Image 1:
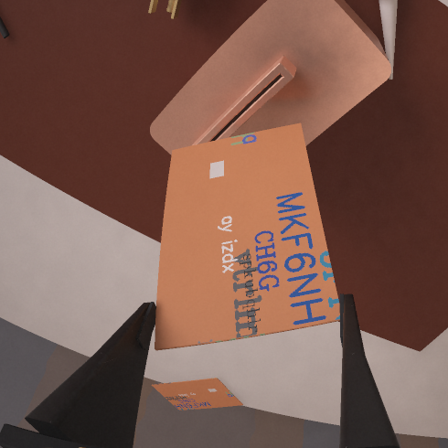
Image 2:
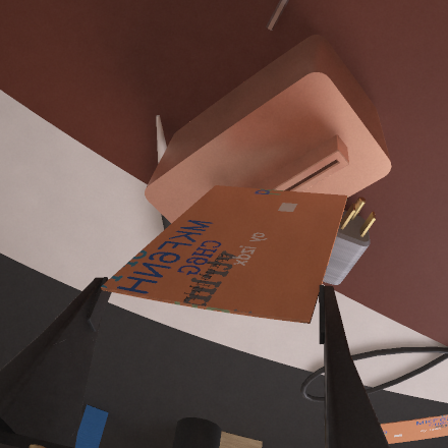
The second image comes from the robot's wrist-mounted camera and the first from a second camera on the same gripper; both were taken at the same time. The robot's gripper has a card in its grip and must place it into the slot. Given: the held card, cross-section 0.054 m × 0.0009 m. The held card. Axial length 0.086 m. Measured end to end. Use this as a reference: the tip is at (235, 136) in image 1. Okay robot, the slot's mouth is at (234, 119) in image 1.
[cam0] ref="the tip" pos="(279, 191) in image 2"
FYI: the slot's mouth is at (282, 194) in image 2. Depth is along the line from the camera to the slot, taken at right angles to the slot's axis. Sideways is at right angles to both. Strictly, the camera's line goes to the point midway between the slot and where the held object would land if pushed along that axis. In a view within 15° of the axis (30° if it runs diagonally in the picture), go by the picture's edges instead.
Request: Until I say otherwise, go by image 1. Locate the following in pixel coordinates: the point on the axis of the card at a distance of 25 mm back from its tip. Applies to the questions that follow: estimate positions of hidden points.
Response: (236, 180)

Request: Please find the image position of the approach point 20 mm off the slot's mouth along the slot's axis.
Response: (222, 140)

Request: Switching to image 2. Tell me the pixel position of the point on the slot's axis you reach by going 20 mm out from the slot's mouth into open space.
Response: (279, 224)

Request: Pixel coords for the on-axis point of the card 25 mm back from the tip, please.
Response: (263, 214)

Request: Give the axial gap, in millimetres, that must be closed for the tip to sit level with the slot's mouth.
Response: 5.4 mm

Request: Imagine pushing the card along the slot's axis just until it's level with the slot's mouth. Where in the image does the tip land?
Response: (280, 183)

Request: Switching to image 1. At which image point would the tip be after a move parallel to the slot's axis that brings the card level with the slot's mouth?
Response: (238, 131)

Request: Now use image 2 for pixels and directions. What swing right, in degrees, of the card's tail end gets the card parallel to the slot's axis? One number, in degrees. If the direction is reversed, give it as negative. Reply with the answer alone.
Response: 11.1

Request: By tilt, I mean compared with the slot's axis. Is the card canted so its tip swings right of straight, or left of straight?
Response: Right

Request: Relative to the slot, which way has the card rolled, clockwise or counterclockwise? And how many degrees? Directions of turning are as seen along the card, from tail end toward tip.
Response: 35.4° clockwise

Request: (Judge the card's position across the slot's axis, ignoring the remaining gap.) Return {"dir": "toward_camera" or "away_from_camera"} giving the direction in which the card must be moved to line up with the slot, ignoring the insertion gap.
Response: {"dir": "away_from_camera"}

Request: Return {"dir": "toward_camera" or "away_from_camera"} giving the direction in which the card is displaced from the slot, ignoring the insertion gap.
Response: {"dir": "toward_camera"}

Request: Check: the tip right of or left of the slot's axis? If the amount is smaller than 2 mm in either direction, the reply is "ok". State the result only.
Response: ok

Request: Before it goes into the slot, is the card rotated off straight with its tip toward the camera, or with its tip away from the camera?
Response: It's rotated with its tip away from the camera.

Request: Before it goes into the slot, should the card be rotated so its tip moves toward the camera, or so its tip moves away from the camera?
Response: It should be rotated so its tip moves toward the camera.

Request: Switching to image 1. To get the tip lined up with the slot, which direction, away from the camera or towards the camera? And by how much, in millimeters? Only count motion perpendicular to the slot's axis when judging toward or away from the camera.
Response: 3.8 mm towards

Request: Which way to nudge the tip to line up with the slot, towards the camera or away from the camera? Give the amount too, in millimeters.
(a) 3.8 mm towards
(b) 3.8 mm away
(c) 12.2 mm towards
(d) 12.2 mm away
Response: a

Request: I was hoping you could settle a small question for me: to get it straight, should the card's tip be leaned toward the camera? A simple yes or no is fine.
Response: No

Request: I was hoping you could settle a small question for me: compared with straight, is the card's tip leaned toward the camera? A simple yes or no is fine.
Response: Yes
